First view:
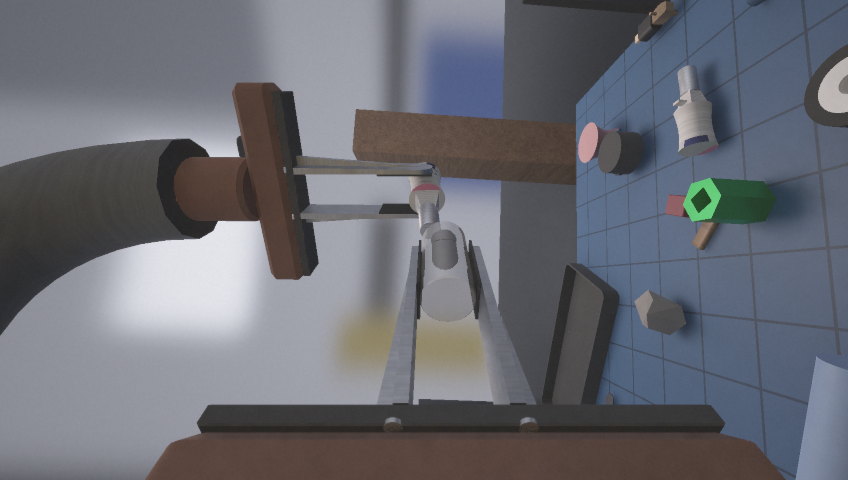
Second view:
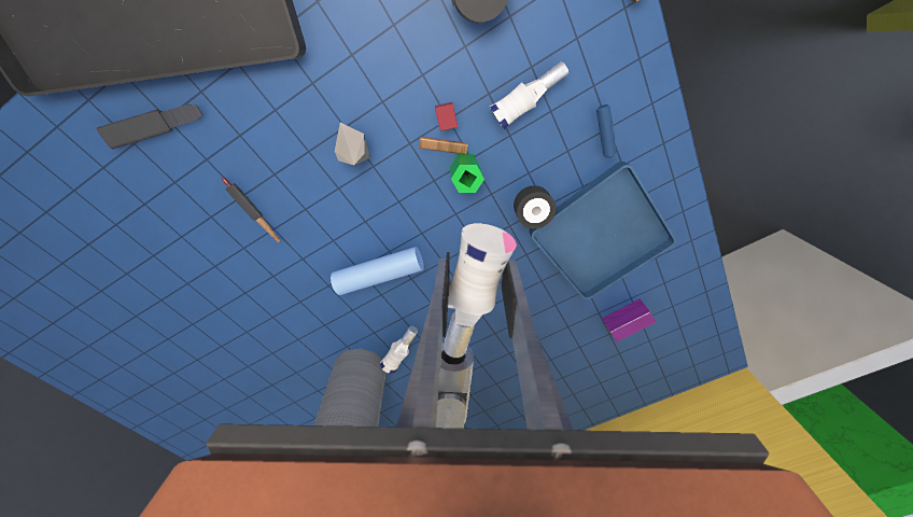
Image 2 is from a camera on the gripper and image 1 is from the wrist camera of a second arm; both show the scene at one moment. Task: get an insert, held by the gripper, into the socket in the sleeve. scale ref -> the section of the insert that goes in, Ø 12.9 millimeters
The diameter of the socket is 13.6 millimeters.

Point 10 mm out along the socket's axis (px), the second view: x=454, y=342
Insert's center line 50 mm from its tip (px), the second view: x=476, y=277
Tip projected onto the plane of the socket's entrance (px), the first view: x=430, y=240
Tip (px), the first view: x=430, y=230
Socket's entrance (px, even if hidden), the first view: x=443, y=240
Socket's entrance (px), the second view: x=453, y=355
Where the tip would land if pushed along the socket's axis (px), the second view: x=453, y=365
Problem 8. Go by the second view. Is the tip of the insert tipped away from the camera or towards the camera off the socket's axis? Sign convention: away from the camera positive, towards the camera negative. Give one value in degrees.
3.1
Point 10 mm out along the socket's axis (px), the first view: x=443, y=232
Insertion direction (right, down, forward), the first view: [0.00, 0.46, -0.89]
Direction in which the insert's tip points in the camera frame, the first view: [0.06, 0.58, -0.81]
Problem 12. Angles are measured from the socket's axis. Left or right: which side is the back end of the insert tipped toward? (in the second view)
Right
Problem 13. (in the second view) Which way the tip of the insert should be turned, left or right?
It should be turned to the right.
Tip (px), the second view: x=454, y=348
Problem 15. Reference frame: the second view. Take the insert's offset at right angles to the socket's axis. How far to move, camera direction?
7.6 mm away from the camera.
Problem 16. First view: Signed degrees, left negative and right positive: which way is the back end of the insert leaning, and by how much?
-3.0°
